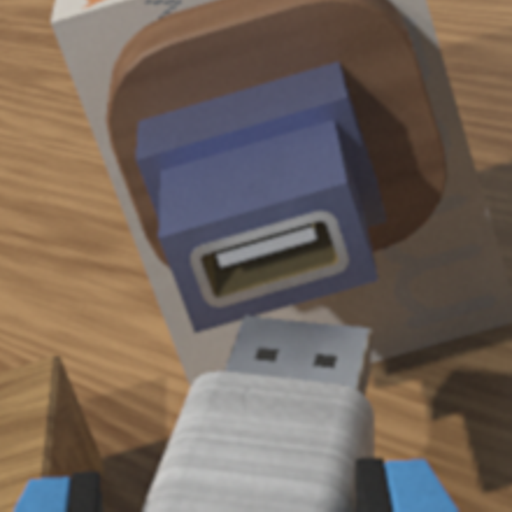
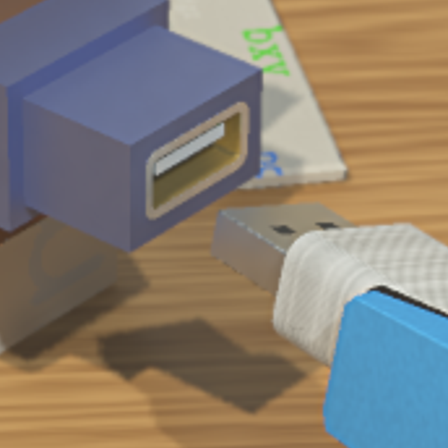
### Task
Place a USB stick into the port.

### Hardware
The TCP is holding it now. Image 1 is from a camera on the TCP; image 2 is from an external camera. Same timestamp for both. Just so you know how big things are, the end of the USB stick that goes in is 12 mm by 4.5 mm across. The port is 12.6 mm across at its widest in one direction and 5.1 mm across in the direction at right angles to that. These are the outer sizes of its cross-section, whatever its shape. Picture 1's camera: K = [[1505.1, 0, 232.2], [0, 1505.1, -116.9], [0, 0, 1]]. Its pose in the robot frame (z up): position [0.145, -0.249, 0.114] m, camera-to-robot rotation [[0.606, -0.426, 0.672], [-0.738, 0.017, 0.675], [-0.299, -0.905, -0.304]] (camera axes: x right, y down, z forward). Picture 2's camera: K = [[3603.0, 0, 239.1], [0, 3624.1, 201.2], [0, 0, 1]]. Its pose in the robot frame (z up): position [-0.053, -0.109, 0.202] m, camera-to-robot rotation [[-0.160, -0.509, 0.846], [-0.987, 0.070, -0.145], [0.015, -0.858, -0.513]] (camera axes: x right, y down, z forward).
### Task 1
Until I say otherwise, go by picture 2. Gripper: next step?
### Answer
Tilt the USB stick's tail end 6° up in the image and 13° away from the camera, pivoting on its tip. Twist it 15° counterclockwise, as seen from its tail end. Shift the USB stick 3.2 mm up in the image and 4.6 mm towards the camera. Then slide it straight in.

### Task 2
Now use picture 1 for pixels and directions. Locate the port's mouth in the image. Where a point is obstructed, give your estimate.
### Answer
(269, 259)

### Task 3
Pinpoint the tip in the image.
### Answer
(307, 340)

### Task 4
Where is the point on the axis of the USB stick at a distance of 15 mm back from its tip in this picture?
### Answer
(276, 448)

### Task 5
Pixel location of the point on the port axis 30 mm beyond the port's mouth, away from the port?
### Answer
(291, 471)

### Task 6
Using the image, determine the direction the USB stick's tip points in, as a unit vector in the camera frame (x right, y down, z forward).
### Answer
[0.22, -0.32, 0.92]

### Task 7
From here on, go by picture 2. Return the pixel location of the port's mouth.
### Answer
(197, 159)

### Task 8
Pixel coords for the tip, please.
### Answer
(263, 227)

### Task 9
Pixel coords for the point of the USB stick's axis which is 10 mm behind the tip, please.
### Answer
(330, 269)

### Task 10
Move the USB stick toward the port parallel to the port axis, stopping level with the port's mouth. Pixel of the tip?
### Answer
(208, 203)

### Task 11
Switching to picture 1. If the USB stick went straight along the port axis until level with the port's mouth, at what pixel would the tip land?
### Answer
(302, 300)

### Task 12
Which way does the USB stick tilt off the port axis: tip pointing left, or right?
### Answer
right

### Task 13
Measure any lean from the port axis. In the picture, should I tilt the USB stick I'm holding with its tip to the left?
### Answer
Yes
